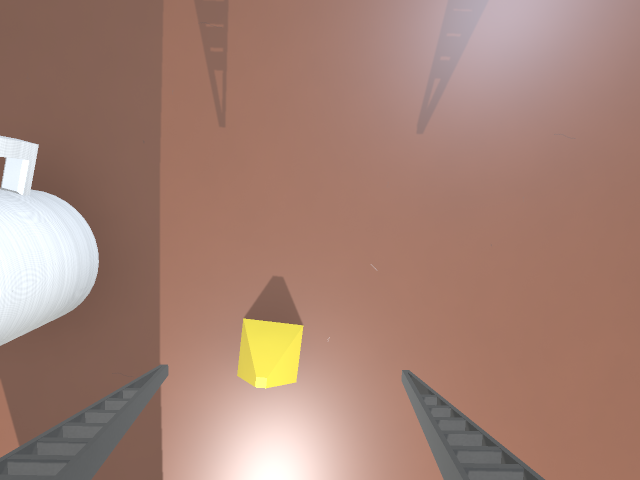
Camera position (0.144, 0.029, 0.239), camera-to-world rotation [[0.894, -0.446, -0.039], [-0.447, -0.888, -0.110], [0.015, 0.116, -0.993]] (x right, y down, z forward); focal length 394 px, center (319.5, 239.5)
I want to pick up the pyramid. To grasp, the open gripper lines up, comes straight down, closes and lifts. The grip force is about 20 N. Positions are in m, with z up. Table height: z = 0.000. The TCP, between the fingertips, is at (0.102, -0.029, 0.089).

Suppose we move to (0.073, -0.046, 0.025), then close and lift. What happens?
It's held firmly, and lifts cleanly.

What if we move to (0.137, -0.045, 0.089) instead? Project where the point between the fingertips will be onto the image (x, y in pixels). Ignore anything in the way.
(380, 369)
